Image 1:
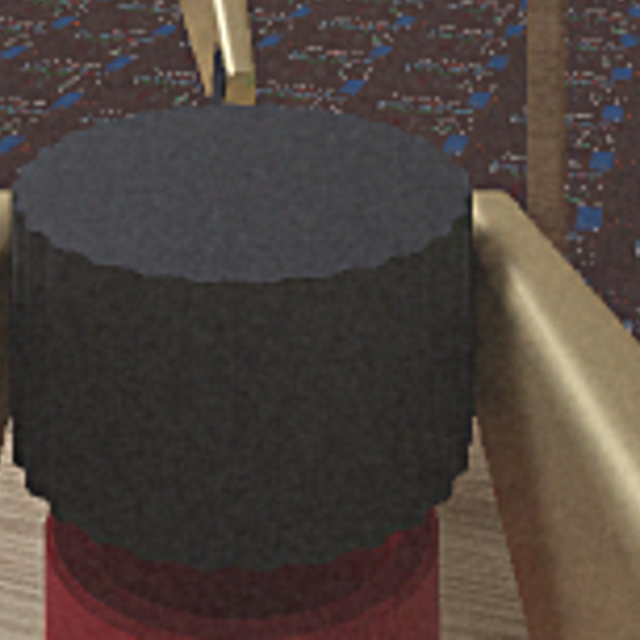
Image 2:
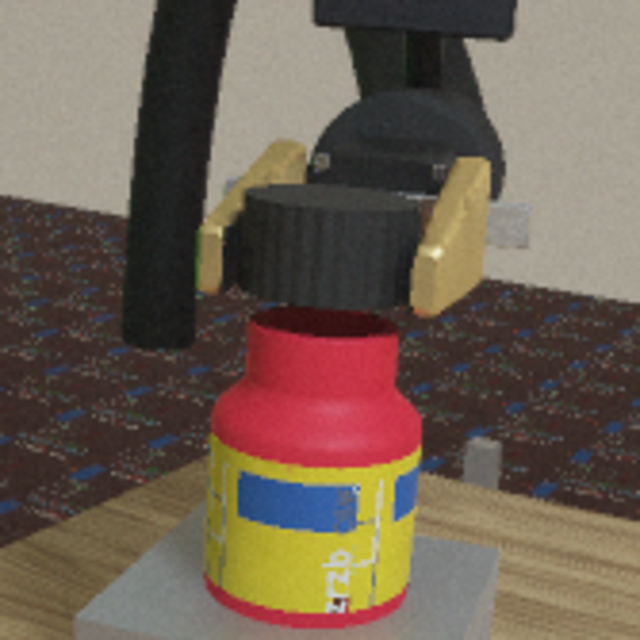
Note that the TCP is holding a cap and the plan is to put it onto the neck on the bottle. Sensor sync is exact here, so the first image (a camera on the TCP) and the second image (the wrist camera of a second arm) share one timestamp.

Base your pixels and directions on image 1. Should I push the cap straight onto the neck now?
Yes. It's lined up and straight, so push it straight on.
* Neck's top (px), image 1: (242, 508)
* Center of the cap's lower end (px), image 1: (241, 421)
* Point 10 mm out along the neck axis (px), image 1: (241, 392)
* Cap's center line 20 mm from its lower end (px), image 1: (241, 189)
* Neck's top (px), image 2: (324, 322)
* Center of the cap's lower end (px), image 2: (326, 289)
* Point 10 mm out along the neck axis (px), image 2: (327, 278)
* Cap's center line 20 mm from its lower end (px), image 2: (333, 200)
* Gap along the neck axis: 7 mm
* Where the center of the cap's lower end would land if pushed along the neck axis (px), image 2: (324, 322)
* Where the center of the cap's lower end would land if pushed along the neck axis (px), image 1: (242, 508)

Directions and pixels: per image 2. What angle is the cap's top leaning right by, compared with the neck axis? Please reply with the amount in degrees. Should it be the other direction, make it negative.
0
